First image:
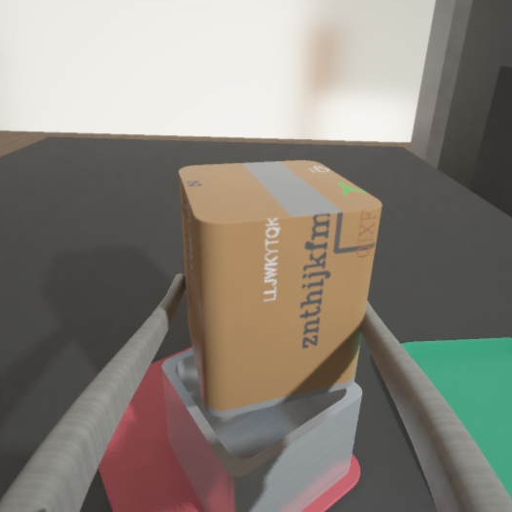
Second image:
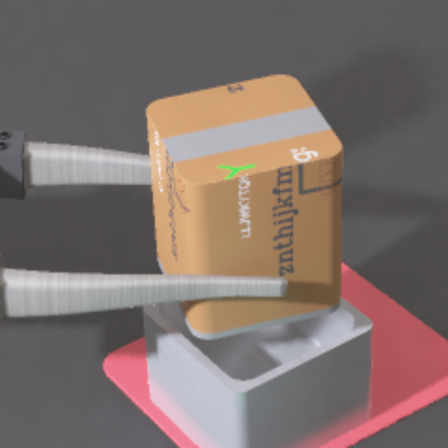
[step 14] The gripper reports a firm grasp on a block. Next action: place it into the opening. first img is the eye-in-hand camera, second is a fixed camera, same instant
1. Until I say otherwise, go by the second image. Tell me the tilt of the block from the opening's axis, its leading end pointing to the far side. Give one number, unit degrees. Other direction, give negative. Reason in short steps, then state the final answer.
If it were straight, the block would be seen about 51° from end-on
It's seen about 51° from end-on
Its rear end leans 51 - 51 = 0°
Answer: 0

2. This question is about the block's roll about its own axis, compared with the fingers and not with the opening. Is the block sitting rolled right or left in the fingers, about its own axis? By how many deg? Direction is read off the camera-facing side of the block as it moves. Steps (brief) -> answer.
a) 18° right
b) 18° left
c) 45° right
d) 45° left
Across its leading end, its midline runs from (173, 296) to (319, 264)
Square in the fingers, that would run from (170, 281) to (324, 279)
So it's rolled about 18° right
Answer: a

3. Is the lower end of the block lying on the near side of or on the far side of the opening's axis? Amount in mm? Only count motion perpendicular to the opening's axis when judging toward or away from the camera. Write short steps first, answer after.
The second image: leading end at (246, 280), opening at (255, 315)
The first image: leading end at (265, 347), opening at (259, 377)
Let g be the gap along the axis, d the offset away from the second image's camera, and s the offset to the right in the second image
s ≈ -2.7 mm
In the second image it looks 13.4 mm out along the axis: 0.76 g + 0.64 d = 13.4
In the first image it looks 2.1 mm across the axis (right is positive): -1.0 d = 2.1
Solving: g = 19.4 mm, d = -2.1 mm
Answer: Near side, 2.1 mm

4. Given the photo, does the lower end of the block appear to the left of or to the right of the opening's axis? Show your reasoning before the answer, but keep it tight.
Leading end at (246, 280), opening at (255, 315)
Gap along the axis ≈ 19.3 mm
Pushed straight in, it lands at (248, 318)
Its miss has a component of 7.1 px left
Scale that way ≈ 2.6 px/mm
Offset = 7.1 / 2.6 = 2.7 mm
Answer: Left

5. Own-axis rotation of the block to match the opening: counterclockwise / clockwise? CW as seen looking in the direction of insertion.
Counterclockwise

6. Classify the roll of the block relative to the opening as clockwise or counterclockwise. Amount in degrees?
Clockwise, 19°
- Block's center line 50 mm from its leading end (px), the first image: (269, 239)
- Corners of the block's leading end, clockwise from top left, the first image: (186, 316), (303, 297), (361, 384), (206, 422)
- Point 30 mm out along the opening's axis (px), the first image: (260, 321)
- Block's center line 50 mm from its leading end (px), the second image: (243, 174)
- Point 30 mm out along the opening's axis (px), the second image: (253, 255)
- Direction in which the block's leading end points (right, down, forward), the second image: [0.14, 0.80, 0.59]
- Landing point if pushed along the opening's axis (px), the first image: (264, 382)
